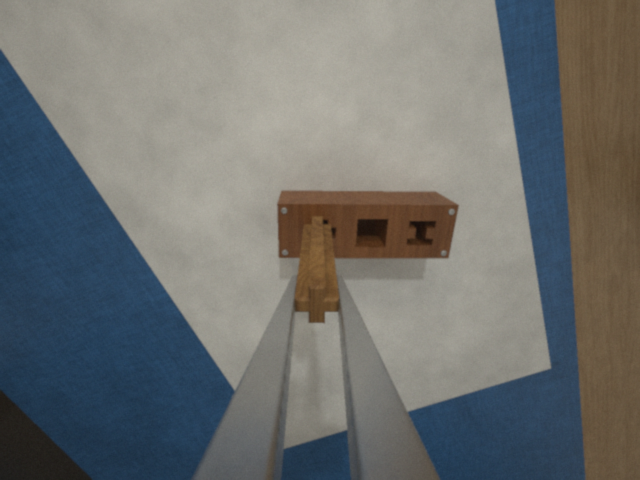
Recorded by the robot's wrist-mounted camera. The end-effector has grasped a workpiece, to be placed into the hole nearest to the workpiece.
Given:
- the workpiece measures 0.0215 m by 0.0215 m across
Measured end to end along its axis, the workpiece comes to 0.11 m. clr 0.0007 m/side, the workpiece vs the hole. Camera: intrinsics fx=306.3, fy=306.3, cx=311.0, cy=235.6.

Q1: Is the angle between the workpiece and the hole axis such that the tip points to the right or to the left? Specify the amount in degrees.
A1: right, 2°

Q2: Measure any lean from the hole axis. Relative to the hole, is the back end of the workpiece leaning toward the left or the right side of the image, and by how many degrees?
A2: Toward the left side, 2 degrees

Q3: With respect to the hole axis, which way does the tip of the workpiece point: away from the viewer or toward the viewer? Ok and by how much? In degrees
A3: 0°

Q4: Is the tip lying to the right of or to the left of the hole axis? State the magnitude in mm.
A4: left, 3.5 mm

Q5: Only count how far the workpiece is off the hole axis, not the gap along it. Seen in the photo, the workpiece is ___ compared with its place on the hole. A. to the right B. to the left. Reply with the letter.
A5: B

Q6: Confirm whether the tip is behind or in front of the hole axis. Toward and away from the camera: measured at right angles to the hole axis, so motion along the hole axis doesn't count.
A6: in front

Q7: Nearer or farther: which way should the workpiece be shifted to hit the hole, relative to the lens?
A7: Farther
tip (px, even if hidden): (317, 228)
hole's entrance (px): (322, 233)
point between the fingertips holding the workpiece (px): (316, 280)
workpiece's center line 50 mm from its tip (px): (317, 254)
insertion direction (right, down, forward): [-0.02, -0.37, 0.93]
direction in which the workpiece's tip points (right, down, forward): [0.02, -0.36, 0.93]
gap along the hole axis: 1.5 mm
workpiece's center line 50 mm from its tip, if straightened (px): (320, 254)
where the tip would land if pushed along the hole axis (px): (317, 228)
